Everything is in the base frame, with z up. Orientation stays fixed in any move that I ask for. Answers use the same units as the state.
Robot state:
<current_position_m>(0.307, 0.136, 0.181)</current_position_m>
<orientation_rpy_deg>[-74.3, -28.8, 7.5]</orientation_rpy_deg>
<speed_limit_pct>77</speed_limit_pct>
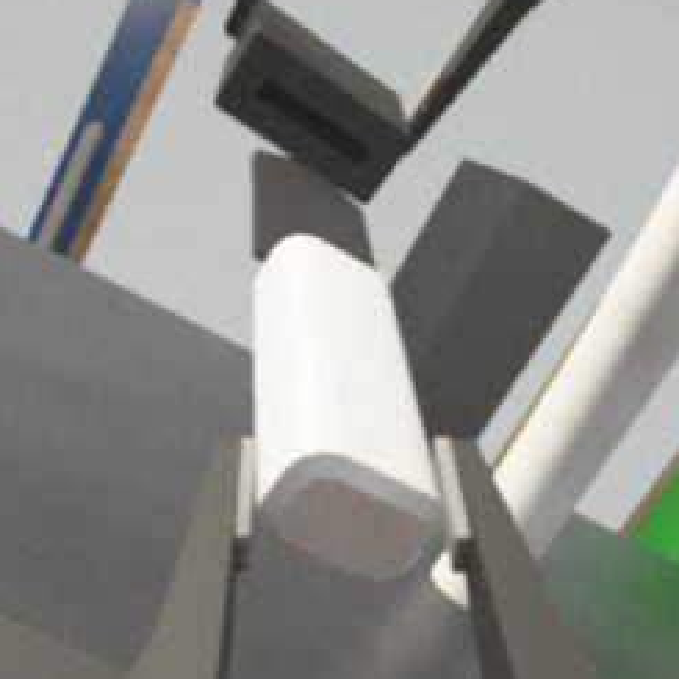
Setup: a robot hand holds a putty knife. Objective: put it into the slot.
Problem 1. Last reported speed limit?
77%
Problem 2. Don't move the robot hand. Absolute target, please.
(0.307, 0.136, 0.181)
